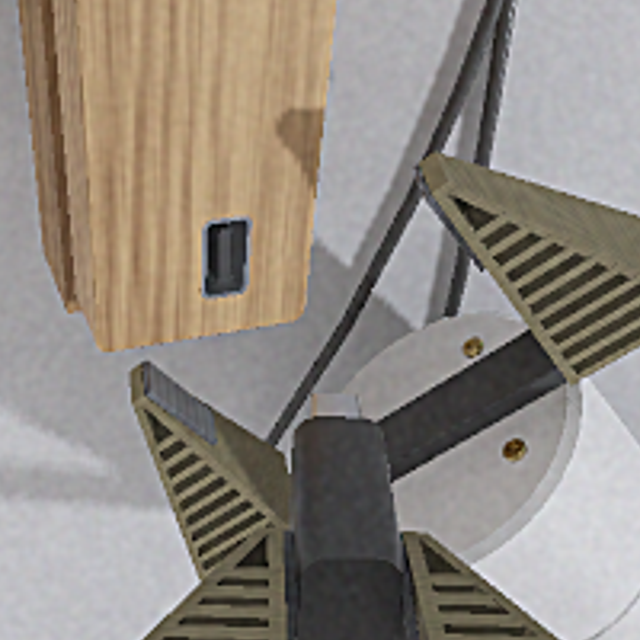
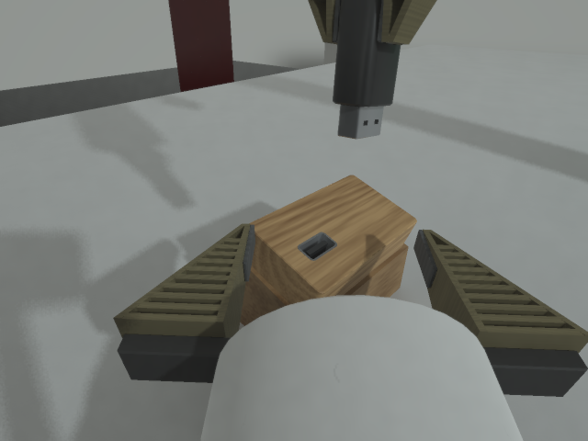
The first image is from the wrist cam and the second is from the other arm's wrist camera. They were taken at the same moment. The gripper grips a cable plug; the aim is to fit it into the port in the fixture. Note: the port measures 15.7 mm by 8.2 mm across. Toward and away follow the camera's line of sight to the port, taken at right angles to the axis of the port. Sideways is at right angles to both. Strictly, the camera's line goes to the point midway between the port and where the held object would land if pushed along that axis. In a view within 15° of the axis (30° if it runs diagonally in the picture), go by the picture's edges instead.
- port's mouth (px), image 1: (226, 258)
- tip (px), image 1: (331, 433)
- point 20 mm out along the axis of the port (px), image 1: (261, 314)
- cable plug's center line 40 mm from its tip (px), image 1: (346, 602)
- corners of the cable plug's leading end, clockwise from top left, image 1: (310, 392), (359, 394), (350, 472), (304, 471)
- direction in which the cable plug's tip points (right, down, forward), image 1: [0.03, -0.61, 0.79]
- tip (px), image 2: (359, 135)
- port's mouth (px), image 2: (317, 245)
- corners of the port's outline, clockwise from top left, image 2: (298, 247), (322, 232), (336, 244), (312, 259)
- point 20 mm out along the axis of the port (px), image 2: (331, 210)
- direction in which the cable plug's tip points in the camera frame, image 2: [-0.05, 0.93, 0.38]
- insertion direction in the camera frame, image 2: [-0.22, 0.73, 0.65]
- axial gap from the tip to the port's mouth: 0.0534 m
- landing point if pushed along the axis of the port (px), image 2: (316, 246)
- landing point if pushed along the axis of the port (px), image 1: (225, 262)
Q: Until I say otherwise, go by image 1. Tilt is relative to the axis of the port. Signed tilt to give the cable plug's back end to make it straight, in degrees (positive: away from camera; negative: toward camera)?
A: +17°
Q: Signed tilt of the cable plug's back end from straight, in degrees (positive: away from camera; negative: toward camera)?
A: -17°
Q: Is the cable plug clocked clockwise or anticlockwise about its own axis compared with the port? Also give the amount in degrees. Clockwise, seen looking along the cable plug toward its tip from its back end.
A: 0 degrees
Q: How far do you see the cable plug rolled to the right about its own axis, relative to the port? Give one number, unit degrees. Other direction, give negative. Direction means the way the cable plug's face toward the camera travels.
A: 0
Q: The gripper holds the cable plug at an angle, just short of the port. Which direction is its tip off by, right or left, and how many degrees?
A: Right, 14 degrees
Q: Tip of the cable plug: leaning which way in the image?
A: Right
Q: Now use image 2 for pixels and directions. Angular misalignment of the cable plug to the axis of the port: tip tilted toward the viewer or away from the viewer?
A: toward
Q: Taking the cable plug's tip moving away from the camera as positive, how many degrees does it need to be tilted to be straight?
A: 16°
